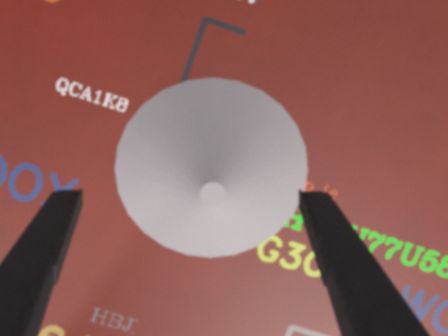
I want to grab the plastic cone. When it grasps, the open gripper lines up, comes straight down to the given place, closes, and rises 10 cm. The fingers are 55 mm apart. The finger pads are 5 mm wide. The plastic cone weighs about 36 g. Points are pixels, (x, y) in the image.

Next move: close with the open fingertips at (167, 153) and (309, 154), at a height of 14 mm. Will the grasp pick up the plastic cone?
No
